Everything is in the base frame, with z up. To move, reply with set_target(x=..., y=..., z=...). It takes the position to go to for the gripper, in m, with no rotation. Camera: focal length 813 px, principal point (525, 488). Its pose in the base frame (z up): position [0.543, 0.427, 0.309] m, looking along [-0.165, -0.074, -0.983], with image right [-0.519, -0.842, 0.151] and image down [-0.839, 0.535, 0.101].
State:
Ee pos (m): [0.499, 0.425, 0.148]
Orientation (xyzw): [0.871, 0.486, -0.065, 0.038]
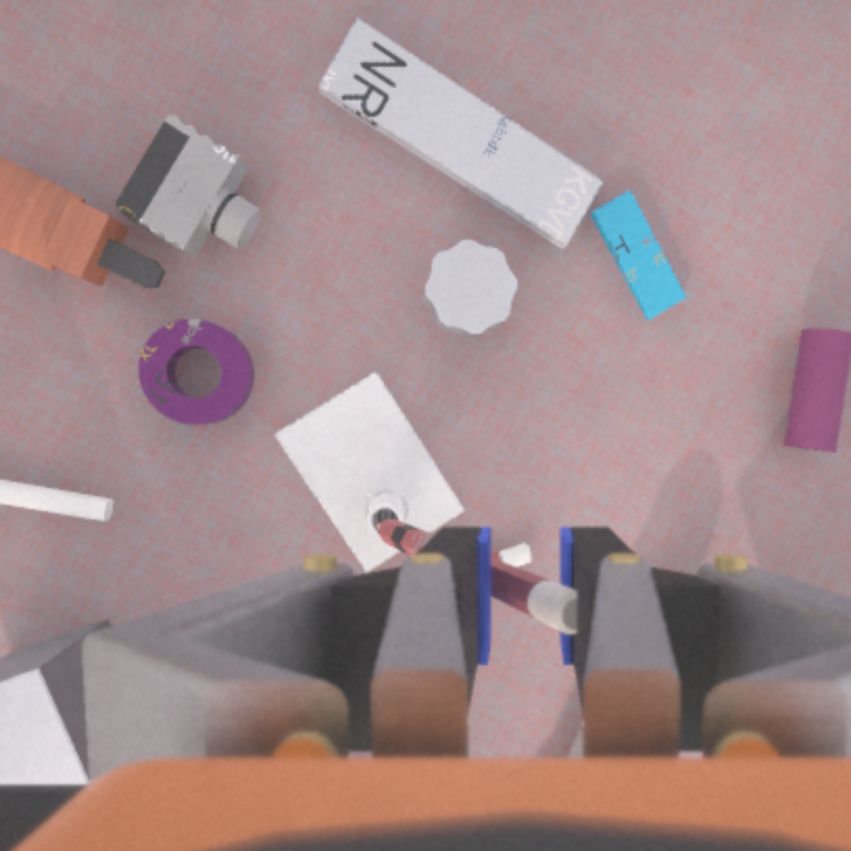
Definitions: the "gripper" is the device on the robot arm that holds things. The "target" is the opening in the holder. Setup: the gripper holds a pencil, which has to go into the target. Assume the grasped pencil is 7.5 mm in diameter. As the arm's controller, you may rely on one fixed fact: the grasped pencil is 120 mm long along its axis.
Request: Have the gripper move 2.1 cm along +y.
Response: set_target(x=0.499, y=0.446, z=0.148)

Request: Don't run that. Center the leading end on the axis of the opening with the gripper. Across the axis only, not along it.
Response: set_target(x=0.497, y=0.424, z=0.148)

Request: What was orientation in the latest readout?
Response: [0.871, 0.486, -0.065, 0.038]
